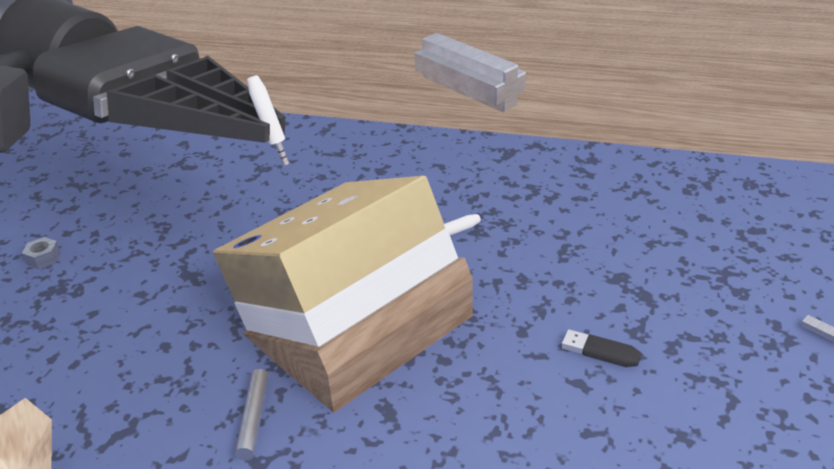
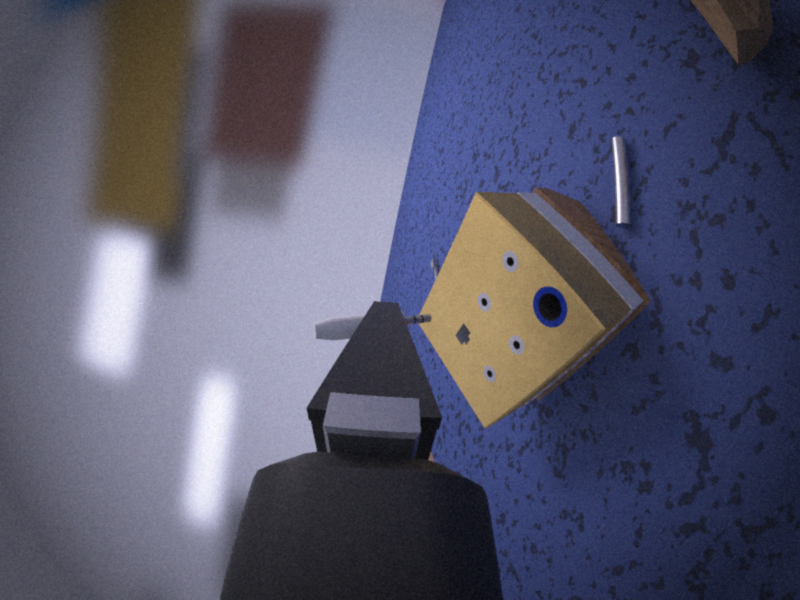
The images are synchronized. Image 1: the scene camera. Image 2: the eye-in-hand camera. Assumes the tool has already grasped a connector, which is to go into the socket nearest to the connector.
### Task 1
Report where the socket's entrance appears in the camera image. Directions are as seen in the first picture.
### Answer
[309, 220]
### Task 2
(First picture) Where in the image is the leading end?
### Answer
[286, 164]
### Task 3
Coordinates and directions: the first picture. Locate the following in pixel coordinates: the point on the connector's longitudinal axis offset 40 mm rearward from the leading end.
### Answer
[259, 94]
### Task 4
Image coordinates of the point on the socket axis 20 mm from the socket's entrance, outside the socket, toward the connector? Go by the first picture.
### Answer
[295, 187]
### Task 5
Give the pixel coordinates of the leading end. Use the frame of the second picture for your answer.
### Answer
[430, 317]
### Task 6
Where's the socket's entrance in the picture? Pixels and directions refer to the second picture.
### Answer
[484, 302]
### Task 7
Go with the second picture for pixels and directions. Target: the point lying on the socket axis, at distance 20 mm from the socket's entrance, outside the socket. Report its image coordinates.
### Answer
[453, 311]
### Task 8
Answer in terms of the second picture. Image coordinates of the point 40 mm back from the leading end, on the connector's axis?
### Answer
[339, 328]
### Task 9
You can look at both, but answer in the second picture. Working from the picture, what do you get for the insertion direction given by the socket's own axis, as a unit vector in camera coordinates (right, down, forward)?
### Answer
[0.85, -0.20, 0.48]
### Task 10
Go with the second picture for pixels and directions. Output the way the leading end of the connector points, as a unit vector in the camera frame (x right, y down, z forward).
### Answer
[0.90, -0.08, 0.44]
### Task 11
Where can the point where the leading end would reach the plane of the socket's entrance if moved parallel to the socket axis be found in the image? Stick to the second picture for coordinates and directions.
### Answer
[484, 302]
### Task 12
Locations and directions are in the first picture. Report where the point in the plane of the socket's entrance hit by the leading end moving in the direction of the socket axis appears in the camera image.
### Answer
[309, 220]
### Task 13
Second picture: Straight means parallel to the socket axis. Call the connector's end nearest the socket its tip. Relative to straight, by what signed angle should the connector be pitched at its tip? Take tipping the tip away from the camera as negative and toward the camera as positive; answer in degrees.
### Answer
-2°
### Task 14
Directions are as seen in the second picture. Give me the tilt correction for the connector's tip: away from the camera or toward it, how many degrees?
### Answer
Away from the camera, 2°
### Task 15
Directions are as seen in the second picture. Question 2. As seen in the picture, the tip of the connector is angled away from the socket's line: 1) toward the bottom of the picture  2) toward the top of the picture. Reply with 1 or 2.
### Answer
1
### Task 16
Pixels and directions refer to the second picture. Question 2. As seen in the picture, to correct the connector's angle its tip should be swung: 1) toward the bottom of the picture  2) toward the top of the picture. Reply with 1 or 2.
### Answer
2
